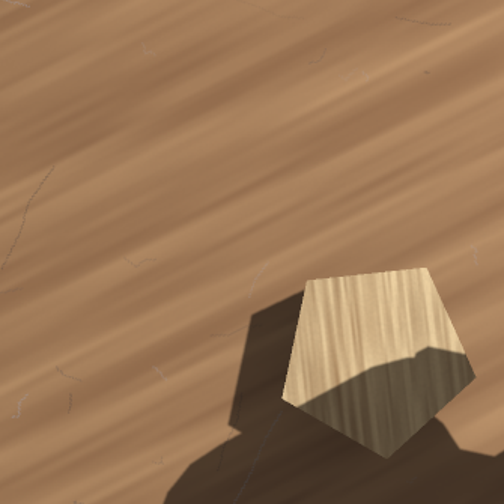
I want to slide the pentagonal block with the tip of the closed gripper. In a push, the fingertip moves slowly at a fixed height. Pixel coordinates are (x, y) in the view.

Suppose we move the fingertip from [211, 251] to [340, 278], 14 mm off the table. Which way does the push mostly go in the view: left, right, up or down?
right

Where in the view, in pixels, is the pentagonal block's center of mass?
[374, 355]

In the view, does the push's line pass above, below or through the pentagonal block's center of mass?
Above it

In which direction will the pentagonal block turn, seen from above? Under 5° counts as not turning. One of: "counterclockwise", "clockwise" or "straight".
clockwise
